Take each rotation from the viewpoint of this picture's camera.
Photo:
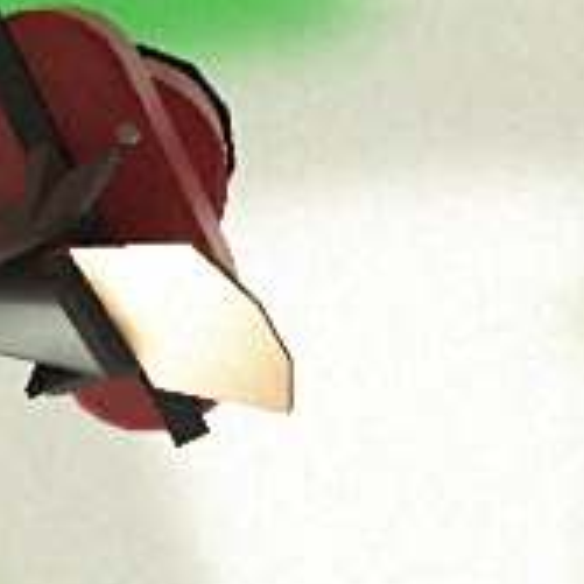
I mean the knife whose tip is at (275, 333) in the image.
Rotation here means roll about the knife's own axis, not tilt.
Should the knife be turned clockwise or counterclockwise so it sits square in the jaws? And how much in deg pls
4.8° clockwise
